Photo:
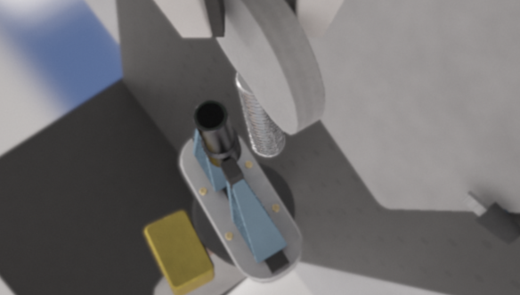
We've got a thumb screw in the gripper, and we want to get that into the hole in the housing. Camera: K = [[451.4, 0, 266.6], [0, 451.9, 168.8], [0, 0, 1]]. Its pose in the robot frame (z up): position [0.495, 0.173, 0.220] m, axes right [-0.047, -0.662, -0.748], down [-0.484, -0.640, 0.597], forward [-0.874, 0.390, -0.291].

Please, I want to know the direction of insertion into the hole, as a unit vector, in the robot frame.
[-0.98, 0.16, -0.13]
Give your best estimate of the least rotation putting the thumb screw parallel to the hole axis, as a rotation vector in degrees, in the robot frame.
[0, -2, -6]
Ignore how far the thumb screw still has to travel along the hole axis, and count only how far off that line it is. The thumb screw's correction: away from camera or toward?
Away from the camera.
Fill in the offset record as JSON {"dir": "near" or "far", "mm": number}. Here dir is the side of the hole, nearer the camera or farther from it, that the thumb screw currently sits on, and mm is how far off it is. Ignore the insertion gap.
{"dir": "near", "mm": 27.4}
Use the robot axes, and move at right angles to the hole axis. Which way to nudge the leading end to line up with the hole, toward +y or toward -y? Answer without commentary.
+y
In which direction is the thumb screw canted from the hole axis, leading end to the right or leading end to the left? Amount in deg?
right, 0.6°
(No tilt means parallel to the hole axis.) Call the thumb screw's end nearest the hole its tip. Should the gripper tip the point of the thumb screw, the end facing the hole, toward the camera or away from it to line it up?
Away from it
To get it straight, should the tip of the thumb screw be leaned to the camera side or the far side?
Lean it 6.0° to the far side.
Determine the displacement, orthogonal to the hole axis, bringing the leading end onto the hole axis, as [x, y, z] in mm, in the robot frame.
[4.7, 31.3, 2.2]
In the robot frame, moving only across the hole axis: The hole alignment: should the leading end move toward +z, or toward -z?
+z
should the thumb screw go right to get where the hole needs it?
no
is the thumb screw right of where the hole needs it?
yes
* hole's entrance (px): (210,115)
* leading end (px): (268,142)
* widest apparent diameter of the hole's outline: 28 px
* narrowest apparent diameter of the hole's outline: 26 px
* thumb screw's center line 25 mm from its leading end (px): (260,95)
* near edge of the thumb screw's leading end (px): (272,156)
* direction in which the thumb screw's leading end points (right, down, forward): [0.08, 0.39, 0.92]
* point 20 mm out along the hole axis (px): (200,90)
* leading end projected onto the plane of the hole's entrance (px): (271,172)
